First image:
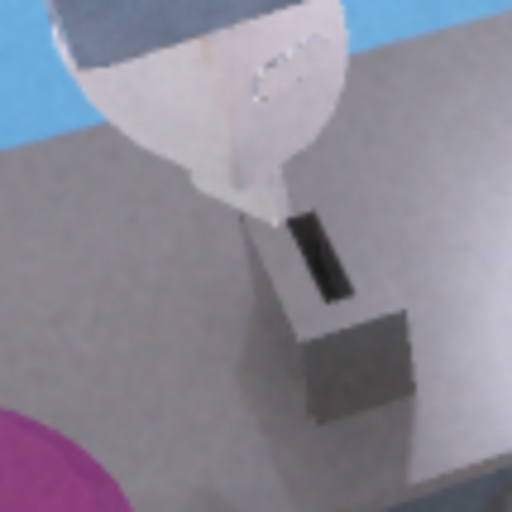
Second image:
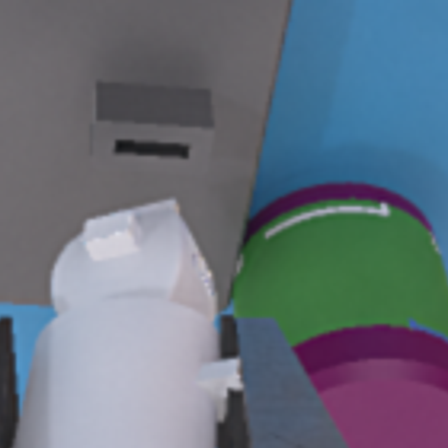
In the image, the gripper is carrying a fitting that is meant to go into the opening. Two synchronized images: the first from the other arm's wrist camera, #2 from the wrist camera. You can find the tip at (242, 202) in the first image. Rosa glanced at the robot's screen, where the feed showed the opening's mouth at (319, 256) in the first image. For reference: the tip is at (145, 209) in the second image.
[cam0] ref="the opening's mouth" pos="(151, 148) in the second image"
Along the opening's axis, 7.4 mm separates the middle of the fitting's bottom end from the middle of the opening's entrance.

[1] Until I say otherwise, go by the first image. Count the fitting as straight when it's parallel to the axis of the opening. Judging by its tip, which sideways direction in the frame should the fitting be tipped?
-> Left
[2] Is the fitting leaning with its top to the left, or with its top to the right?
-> Top to the left
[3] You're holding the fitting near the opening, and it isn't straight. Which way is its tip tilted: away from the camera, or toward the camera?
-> toward
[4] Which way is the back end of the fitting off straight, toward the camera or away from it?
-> Away from the camera, by 5.7°.
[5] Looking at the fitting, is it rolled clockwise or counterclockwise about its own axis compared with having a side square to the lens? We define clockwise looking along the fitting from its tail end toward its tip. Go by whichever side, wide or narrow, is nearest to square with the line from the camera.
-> counterclockwise
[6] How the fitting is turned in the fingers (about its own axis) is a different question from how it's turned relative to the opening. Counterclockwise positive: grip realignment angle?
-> -22.6°
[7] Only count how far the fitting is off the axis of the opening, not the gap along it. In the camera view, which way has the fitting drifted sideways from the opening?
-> To the left
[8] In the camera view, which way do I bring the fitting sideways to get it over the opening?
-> To the right
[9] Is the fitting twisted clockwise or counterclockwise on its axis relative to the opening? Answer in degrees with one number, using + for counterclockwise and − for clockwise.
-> 27.9
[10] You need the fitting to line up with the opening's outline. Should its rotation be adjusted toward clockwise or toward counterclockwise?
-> It should be adjusted toward clockwise.
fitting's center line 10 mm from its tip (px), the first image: (214, 94)
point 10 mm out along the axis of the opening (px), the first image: (305, 161)
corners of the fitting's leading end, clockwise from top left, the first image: (195, 188), (209, 178), (290, 217), (277, 226)
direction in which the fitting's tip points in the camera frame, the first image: [0.08, 0.78, 0.61]
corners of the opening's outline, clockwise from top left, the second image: (115, 139), (190, 144), (188, 158), (113, 153)
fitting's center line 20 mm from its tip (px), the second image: (131, 313)
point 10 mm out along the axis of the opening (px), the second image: (153, 193)
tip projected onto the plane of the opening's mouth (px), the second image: (144, 176)
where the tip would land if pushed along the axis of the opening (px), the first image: (255, 271)
